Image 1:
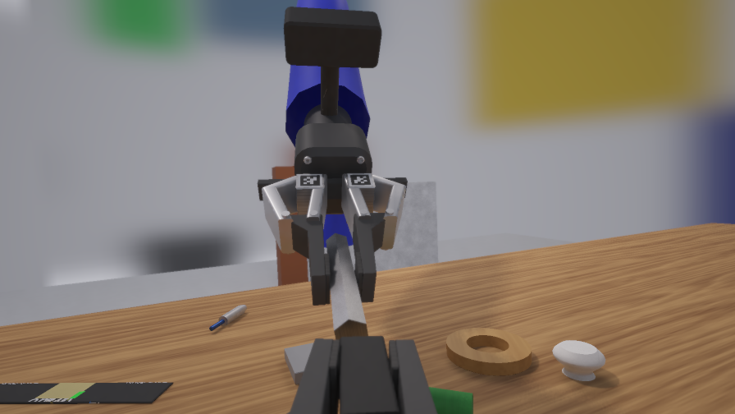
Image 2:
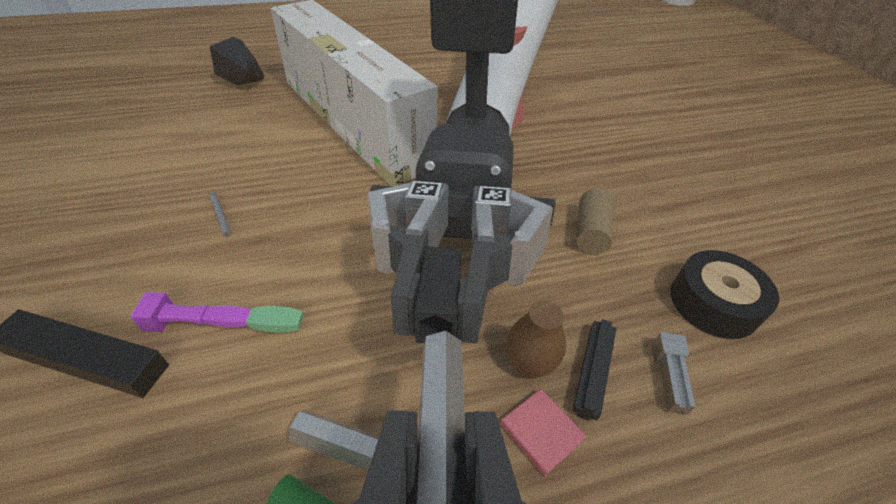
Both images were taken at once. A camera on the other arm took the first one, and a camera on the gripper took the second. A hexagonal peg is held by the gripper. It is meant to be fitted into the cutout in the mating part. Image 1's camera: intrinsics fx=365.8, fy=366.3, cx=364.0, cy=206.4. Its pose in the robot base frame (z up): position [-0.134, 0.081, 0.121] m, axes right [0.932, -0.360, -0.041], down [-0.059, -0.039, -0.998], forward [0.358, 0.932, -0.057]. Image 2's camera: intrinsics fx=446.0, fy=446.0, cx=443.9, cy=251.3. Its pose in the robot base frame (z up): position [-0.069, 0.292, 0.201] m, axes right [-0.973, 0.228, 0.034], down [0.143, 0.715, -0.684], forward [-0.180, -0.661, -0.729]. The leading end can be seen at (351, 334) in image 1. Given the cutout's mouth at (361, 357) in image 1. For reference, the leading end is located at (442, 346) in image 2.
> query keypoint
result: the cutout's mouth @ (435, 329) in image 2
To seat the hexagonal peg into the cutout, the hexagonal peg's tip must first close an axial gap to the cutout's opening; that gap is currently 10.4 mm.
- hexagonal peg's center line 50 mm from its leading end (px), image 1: (341, 273)
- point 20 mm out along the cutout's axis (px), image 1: (358, 327)
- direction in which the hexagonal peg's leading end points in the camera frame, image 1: [0.13, 0.30, -0.95]
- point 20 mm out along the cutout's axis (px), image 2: (430, 372)
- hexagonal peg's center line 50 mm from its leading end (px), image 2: (440, 484)
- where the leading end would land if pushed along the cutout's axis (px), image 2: (444, 324)
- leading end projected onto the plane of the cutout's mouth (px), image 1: (352, 351)

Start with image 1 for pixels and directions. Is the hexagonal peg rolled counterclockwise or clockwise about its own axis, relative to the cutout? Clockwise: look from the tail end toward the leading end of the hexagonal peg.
clockwise

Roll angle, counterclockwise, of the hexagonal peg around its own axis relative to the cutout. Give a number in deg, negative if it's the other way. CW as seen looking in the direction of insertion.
-10

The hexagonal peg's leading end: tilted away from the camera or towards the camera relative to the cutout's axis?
away

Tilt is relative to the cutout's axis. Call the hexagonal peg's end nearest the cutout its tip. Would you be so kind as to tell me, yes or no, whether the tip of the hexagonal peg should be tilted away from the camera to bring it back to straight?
No

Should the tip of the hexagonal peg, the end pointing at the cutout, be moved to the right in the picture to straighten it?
No

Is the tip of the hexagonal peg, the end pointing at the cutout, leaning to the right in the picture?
Yes

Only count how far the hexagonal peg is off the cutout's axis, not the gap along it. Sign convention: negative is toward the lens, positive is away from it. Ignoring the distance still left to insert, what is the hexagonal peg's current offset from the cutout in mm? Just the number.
-2.9

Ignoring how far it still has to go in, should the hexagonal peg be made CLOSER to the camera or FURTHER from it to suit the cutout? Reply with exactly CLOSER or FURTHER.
FURTHER

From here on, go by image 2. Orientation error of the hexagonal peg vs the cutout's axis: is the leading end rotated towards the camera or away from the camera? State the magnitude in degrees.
away, 5°

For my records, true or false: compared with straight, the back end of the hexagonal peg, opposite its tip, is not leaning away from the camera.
True
